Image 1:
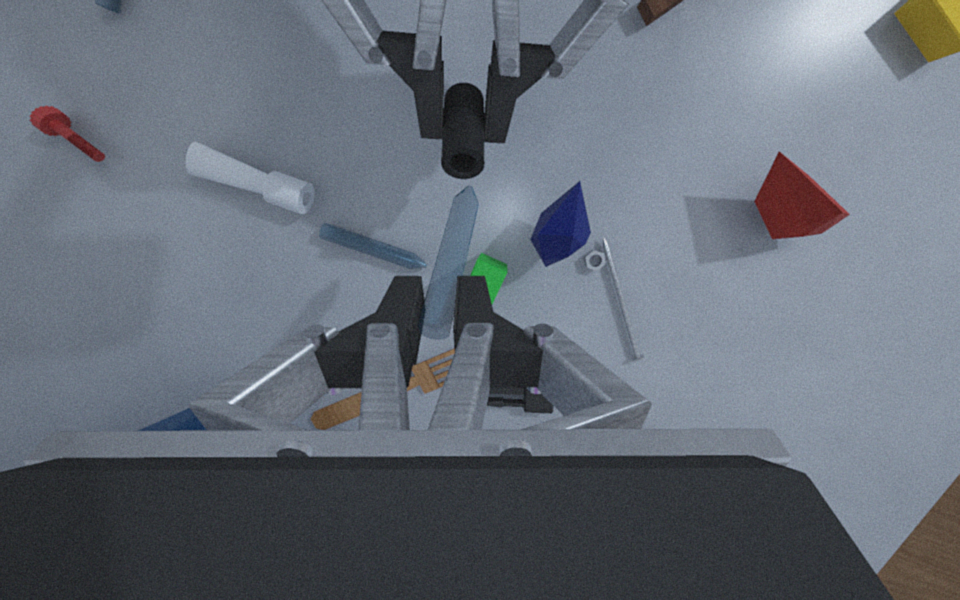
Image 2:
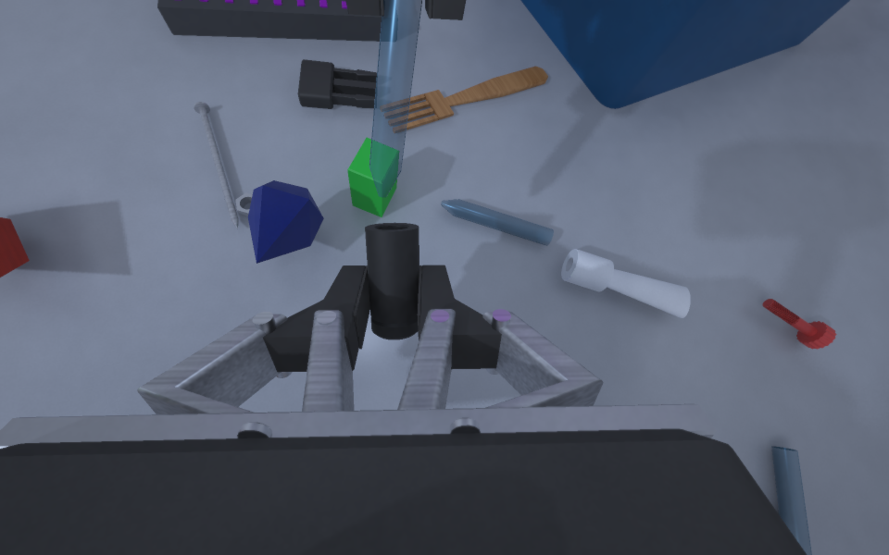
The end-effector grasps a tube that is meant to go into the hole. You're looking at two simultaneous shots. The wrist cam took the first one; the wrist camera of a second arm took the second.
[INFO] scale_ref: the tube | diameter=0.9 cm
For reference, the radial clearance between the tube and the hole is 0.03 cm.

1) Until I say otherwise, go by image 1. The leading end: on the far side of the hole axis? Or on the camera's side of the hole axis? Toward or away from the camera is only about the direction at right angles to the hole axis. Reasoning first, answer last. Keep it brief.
Image 1: leading end at (469, 187), hole at (462, 164)
Image 2: leading end at (382, 196), hole at (392, 226)
Let g be the gap along the axis, d the offset away from image 1's camera, and s the offset to the right in image 1
s ≈ 2.6 mm
In image 1 it looks 7.9 mm out along the axis: 0.73 g + 0.69 d - 0.01 s = 7.9
In image 2 it looks 8.9 mm out along the axis: 0.99 g + 0.16 d + 0.01 s = 8.9
Solving: g = 8.6 mm, d = 2.4 mm
=> Far side

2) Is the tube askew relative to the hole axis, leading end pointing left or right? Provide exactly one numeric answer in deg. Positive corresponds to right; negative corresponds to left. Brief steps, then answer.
Leading end at (469, 187)
50 mm back along its center line: (440, 303)
If it were straight, that would be at (468, 318)
The difference has a component of 28.0 px left
At about 3.4 px/mm, that's 28.0 / 3.4 = 8.2 mm
Its tail end leans asin(8.2 / 50) = 9° that way, so its leading end points right
=> 9

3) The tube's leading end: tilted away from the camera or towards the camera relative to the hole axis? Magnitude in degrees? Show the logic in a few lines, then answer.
If it were straight, the tube would be seen about 50° from end-on
It's seen about 41° from end-on
Its tail end leans 50 - 41 = 9° towards the camera, so its leading end points away from the camera
=> Away, 9°

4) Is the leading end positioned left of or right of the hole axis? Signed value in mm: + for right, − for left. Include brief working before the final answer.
Leading end at (469, 187), hole at (462, 164)
Gap along the axis ≈ 8.6 mm
Pushed straight in, it lands at (470, 169)
Its miss has a component of 7.2 px right
Scale that way ≈ 2.76 px/mm
Offset = 7.2 / 2.76 = 2.6 mm
=> 2.6

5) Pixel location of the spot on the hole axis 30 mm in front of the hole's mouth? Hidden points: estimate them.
(461, 234)

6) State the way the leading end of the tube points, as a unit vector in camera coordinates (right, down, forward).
[0.15, -0.82, 0.55]

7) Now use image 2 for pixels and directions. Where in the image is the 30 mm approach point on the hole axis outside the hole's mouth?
(387, 115)

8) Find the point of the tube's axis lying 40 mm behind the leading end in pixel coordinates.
(399, 35)

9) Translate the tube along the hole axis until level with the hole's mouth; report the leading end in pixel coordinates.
(383, 225)

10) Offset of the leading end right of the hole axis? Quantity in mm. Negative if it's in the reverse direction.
-2.4

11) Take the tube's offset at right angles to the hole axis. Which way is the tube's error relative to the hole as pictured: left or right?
Left
